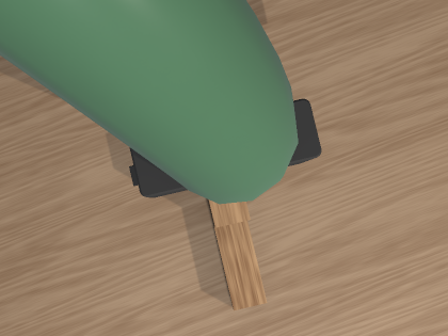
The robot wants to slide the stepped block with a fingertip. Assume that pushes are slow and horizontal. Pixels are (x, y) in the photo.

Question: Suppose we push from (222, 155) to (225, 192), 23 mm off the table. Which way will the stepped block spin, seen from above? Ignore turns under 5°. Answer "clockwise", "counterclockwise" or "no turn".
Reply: no turn
